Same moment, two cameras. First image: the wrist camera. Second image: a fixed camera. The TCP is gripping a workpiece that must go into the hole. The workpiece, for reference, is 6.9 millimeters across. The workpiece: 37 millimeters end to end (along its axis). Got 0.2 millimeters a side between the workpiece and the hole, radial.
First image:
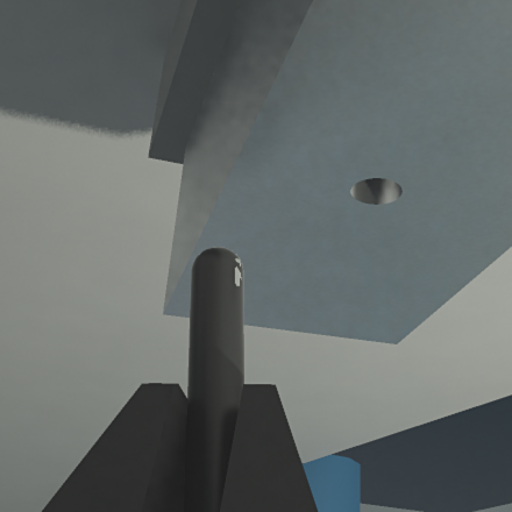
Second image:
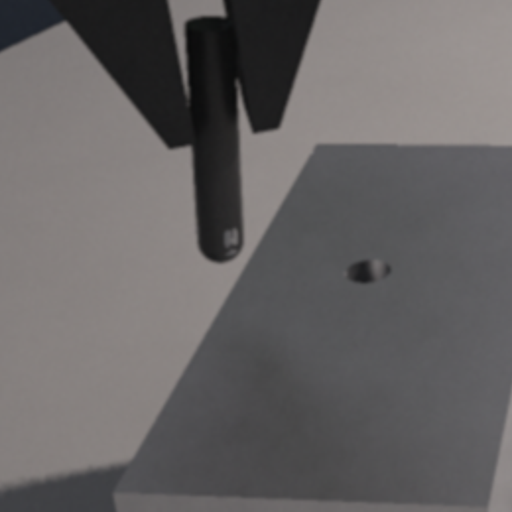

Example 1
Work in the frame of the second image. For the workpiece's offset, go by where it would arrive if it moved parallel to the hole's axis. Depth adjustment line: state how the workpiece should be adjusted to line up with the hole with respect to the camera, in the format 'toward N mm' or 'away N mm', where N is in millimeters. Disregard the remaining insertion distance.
away 4.0 mm

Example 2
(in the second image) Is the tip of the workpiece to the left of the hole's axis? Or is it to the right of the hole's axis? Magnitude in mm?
21.6 mm left

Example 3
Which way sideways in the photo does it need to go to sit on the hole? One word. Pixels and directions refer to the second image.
right

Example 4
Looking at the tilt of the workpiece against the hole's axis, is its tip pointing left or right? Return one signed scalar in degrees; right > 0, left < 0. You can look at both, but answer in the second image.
-5

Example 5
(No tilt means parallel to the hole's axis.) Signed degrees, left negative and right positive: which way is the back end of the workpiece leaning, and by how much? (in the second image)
+5°

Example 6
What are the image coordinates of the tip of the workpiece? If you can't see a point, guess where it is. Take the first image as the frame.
(217, 249)

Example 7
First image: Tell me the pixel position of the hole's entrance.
(376, 191)

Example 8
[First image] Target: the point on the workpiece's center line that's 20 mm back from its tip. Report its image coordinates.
(216, 393)

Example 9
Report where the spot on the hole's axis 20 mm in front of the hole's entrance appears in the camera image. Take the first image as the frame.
(377, 326)

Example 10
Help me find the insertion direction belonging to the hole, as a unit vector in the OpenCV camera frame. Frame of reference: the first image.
[-0.03, -0.85, 0.53]

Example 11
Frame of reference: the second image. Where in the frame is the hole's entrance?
(367, 271)

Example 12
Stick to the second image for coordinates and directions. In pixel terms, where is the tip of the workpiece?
(221, 260)

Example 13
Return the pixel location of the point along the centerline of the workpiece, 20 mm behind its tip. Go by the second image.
(215, 137)

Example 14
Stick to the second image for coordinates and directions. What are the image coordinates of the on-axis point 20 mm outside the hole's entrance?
(356, 156)

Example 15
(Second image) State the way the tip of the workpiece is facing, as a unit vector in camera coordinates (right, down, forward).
[-0.04, 0.92, 0.39]

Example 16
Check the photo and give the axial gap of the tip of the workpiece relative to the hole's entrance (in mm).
7.6

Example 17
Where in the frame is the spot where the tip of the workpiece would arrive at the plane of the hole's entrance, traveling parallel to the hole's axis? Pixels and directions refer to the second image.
(228, 303)

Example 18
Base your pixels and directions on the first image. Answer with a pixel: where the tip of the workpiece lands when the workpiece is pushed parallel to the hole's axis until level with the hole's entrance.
(222, 202)
